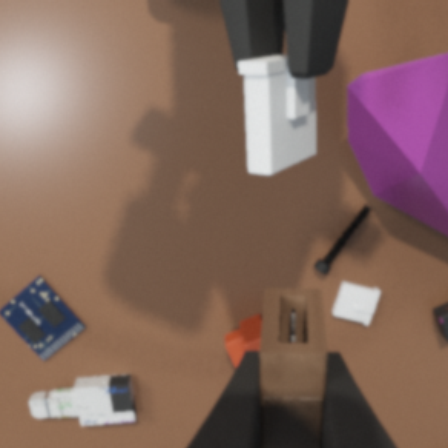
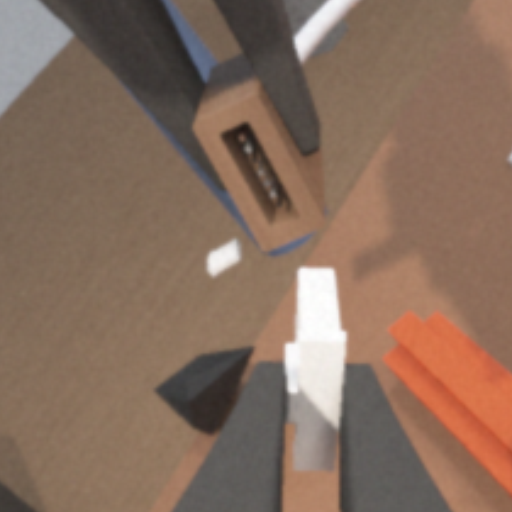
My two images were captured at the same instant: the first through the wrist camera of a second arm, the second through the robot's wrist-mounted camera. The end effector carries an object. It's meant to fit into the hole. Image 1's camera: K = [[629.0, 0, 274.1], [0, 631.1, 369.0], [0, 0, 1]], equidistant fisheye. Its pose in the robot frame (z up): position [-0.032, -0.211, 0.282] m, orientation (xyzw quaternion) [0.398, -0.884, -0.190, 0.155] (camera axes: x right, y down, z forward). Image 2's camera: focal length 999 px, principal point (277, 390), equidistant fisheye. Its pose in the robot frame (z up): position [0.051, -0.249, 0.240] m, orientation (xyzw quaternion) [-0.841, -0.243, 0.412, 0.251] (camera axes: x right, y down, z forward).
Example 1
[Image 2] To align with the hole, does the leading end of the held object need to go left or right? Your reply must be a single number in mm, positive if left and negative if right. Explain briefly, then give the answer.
Leading end at (313, 325), hole at (260, 176)
Gap along the axis ≈ 23.6 mm
Pushed straight in, it lands at (312, 244)
Its miss has a component of 55.0 px right
Scale that way ≈ 6.72 px/mm
Offset = 55.0 / 6.72 = 8.2 mm
=> 8.2
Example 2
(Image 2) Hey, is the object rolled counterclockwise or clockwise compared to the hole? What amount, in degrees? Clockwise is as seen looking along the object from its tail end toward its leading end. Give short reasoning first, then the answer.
Across its leading end, its midline runs from (296, 324) to (330, 325)
Matched to the hole, that would run from (297, 331) to (328, 318)
So it's rolled about 28° clockwise
=> clockwise, 28°
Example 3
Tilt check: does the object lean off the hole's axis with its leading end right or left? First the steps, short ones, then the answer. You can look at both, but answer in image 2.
Leading end at (313, 325)
10 mm back along its center line: (315, 367)
If it were straight, that would be at (313, 367)
The difference has a component of 2.3 px right
At about 8.13 px/mm, that's 2.3 / 8.13 = 0.3 mm
Its tail end leans asin(0.3 / 10) = 2° that way, so its leading end points left
=> left
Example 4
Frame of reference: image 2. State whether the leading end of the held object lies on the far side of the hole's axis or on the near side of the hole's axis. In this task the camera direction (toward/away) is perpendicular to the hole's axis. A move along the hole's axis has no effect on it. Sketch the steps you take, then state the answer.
Image 2: leading end at (313, 325), hole at (260, 176)
Image 1: leading end at (283, 163), hole at (293, 317)
Let g be the gap along the axis, d the offset away from image 2's camera, and s the offset to the right in image 2
s ≈ 8.2 mm
In image 2 it looks 18.6 mm out along the axis: 0.39 g + 0.92 d - 0.07 s = 18.6
In image 1 it looks 27.1 mm out along the axis: 0.88 g + 0.42 d + 0.22 s = 27.1
Solving: g = 23.6 mm, d = 10.9 mm
=> far side
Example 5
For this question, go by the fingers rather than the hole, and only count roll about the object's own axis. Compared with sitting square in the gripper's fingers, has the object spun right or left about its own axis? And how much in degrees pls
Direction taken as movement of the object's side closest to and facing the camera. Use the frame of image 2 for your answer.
right, 2°
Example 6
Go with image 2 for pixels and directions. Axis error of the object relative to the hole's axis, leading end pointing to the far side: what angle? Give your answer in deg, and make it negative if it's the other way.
1
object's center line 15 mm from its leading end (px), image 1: (281, 79)
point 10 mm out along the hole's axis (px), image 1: (294, 264)
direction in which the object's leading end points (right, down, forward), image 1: [0.03, 0.84, 0.54]
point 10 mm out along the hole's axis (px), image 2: (257, 204)
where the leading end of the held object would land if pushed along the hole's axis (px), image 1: (282, 284)
